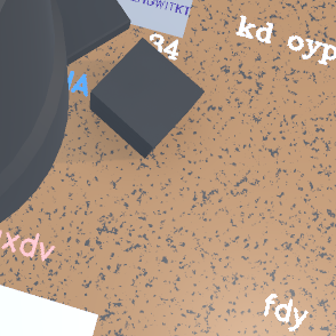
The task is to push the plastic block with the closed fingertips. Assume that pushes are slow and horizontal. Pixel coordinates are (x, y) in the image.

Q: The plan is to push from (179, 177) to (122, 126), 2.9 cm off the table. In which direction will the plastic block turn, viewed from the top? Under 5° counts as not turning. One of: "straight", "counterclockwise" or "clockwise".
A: clockwise
